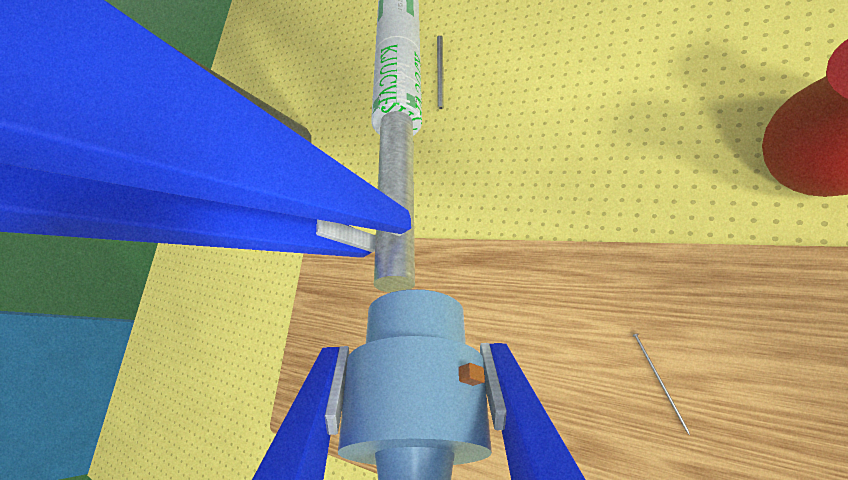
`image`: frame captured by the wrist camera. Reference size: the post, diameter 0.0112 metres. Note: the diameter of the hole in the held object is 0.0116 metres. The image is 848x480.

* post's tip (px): [394, 284]
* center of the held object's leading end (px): [415, 312]
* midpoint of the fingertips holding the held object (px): [414, 352]
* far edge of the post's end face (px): [394, 292]
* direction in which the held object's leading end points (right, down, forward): [0.00, -0.80, 0.60]
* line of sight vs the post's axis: 66°
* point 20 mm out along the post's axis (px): [393, 359]
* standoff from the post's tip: 12.4 mm
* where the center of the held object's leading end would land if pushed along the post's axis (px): [415, 264]
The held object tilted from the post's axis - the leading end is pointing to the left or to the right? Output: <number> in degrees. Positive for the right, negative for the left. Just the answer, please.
1
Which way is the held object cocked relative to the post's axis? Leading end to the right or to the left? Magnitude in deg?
right, 1°
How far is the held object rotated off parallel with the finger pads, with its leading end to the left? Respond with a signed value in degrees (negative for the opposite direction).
-1
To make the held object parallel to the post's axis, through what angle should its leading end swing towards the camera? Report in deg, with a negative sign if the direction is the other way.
6
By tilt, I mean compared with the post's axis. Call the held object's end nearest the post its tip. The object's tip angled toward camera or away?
away
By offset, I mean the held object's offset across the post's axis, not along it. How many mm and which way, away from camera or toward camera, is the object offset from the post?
12.2 mm toward the camera.
